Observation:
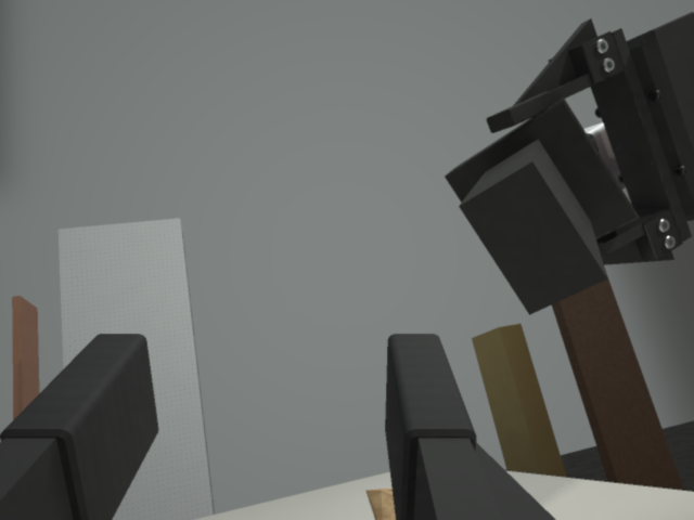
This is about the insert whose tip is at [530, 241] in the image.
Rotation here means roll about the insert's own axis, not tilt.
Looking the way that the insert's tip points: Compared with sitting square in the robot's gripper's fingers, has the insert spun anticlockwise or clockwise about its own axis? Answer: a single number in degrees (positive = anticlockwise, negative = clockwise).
-11
